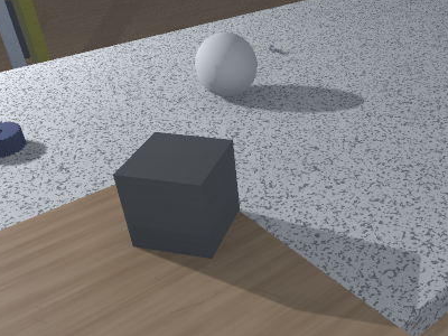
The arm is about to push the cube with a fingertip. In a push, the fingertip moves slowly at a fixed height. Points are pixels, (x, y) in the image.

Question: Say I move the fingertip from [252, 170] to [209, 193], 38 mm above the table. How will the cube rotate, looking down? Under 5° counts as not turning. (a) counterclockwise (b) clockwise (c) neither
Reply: b
